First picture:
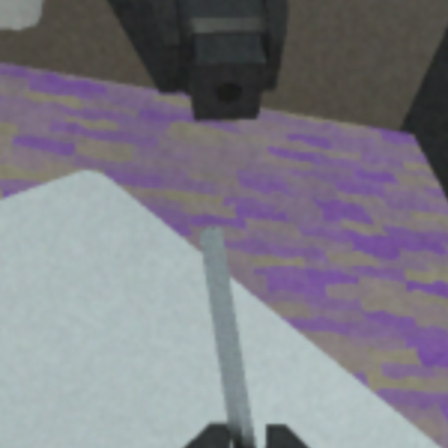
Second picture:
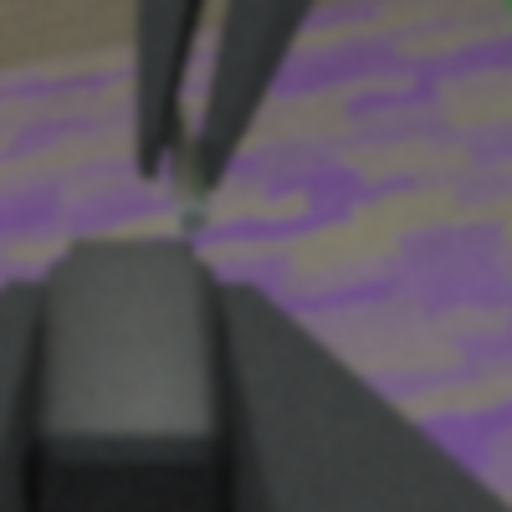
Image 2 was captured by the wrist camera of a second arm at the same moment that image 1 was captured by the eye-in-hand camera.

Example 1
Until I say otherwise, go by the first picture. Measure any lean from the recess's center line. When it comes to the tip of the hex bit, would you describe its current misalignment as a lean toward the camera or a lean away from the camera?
Toward
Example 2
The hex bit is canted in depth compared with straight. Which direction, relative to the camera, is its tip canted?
Toward the camera
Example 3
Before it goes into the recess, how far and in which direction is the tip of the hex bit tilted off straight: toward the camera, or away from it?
8° toward the camera
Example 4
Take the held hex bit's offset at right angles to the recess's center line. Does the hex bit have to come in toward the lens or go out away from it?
in
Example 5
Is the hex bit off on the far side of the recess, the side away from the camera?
Yes
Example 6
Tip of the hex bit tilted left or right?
Right
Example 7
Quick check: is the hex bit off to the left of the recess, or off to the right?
It's off to the left.
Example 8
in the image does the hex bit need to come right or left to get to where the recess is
right
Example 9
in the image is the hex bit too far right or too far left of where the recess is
too far left
